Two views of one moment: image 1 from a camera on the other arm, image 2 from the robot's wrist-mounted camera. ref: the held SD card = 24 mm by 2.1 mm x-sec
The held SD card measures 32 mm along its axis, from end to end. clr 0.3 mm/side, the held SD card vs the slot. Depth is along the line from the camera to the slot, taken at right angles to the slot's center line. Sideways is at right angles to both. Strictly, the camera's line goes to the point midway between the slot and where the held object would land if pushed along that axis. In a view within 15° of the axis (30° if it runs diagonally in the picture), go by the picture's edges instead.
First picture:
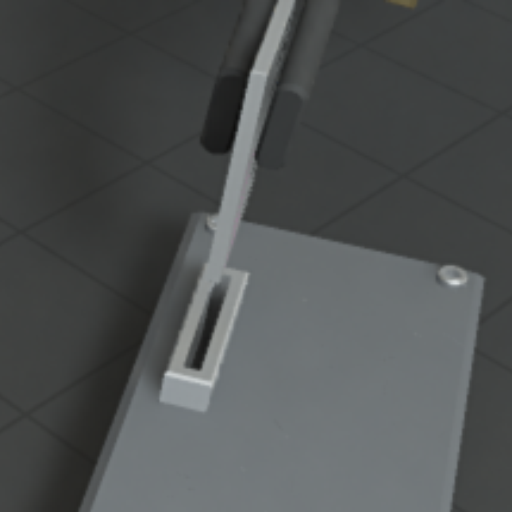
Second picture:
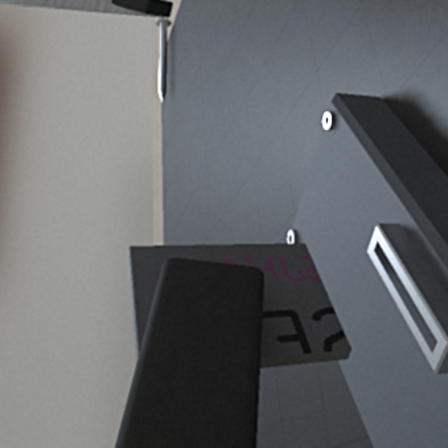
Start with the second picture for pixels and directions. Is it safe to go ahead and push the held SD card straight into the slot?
Yes. It's lined up and straight, so guide it straight in.
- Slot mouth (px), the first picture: (208, 320)
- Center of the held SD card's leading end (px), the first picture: (228, 235)
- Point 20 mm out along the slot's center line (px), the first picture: (234, 207)
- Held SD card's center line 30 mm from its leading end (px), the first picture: (272, 41)
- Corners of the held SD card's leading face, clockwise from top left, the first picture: (236, 189), (250, 192), (219, 284), (204, 281)
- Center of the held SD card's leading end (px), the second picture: (325, 295)
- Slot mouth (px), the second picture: (402, 291)
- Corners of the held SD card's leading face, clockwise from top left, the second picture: (306, 243), (352, 349), (349, 359), (303, 251)
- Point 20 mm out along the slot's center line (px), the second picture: (301, 297)
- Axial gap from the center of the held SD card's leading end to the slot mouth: 15.4 mm
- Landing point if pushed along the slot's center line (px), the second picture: (402, 291)
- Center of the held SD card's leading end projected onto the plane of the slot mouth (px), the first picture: (208, 320)
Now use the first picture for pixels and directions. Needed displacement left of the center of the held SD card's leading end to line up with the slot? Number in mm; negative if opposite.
0.0
